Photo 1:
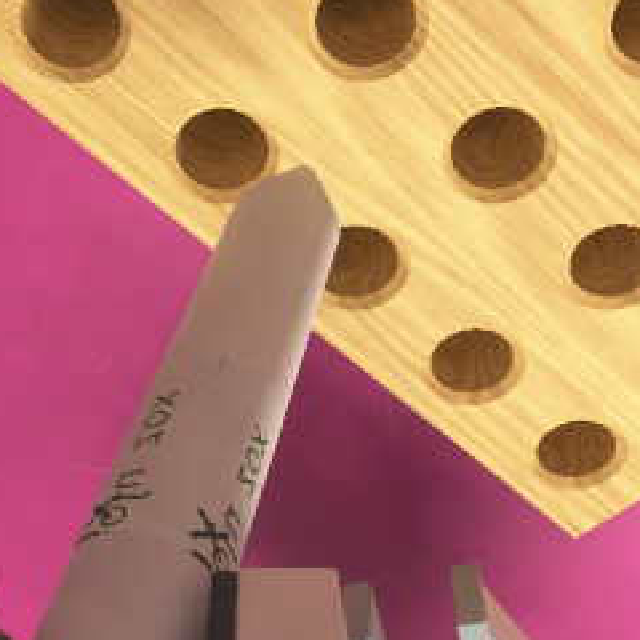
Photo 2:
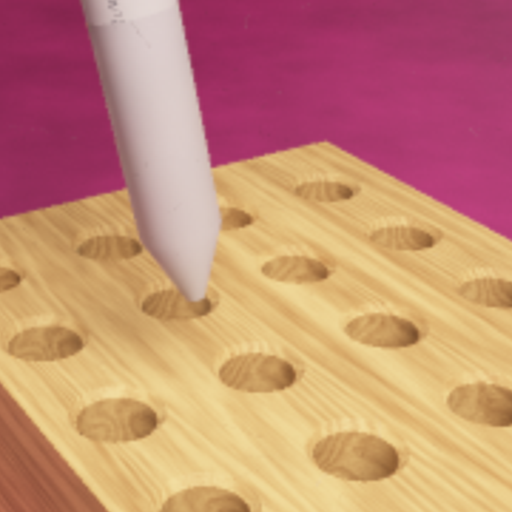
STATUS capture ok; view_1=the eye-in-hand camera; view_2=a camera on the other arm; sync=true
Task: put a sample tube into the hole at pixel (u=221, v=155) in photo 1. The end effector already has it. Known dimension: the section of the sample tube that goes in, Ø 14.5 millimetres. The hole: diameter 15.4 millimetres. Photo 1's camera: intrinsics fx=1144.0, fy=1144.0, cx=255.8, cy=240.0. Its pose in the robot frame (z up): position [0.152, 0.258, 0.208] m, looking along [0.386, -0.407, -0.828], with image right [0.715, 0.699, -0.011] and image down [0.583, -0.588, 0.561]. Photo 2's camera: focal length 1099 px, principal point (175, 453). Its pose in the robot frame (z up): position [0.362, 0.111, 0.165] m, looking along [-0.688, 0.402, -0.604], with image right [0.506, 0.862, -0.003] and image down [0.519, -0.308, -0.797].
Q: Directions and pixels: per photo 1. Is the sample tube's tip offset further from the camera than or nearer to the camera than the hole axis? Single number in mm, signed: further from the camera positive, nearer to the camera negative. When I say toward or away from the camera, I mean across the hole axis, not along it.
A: -9.2
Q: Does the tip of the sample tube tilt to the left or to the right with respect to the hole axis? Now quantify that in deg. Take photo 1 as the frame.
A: 12° right
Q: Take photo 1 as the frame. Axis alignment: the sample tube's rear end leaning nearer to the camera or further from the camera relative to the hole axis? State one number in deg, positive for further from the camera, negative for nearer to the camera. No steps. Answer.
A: 0
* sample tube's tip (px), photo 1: (304, 176)
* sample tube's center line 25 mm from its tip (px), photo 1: (266, 275)
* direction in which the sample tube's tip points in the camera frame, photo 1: [0.22, -0.54, 0.81]
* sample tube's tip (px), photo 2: (195, 296)
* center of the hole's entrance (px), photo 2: (116, 413)
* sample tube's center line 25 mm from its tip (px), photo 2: (165, 162)
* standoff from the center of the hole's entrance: 21.6 mm
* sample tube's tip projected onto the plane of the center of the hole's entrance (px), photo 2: (194, 396)
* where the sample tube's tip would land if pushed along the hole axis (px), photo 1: (301, 106)
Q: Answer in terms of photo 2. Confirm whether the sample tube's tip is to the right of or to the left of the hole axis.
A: right
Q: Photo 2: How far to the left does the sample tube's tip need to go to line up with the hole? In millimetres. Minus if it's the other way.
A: 14.8
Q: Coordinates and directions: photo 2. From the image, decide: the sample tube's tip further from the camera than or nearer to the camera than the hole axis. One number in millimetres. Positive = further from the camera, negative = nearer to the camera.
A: 5.0
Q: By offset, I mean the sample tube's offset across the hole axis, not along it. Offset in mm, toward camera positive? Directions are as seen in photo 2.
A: -5.0 mm
